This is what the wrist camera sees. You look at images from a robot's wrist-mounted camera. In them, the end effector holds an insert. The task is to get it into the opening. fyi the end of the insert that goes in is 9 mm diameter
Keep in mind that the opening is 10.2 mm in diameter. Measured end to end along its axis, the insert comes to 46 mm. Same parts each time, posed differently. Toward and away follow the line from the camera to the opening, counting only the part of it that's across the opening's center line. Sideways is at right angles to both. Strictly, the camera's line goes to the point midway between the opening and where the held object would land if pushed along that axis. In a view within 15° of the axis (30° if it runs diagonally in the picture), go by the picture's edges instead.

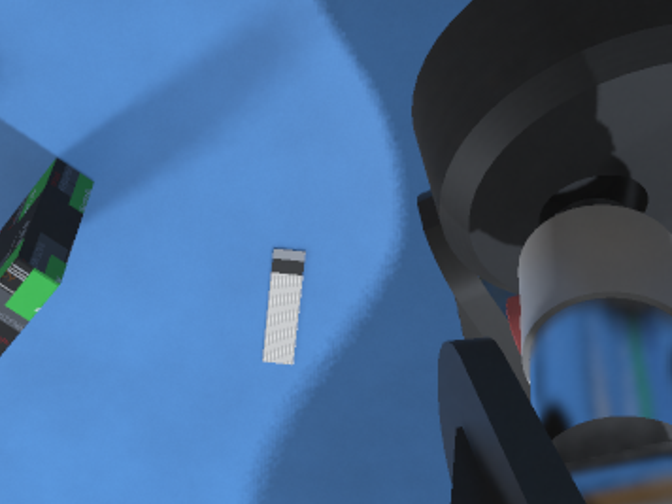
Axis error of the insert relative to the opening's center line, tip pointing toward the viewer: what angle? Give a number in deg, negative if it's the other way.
-20

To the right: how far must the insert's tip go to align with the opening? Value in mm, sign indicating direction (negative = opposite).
0.6
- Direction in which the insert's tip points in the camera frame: [0.27, -0.50, 0.82]

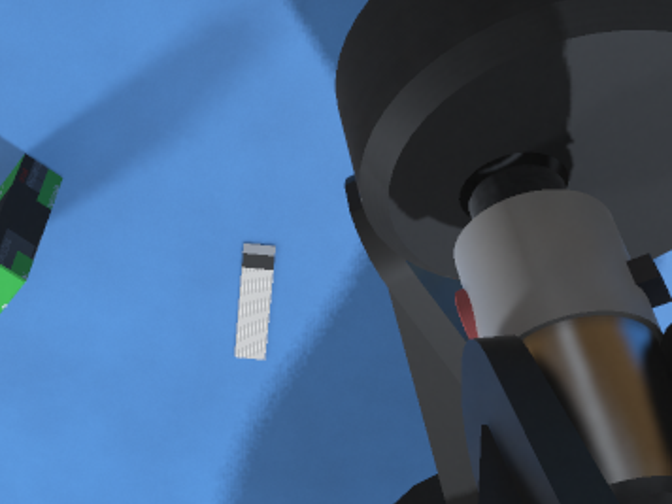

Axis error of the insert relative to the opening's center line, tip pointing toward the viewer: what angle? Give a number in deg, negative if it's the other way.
0

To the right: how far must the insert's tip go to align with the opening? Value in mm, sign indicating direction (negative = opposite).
0.0
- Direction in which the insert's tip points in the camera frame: [-0.02, -0.71, 0.70]
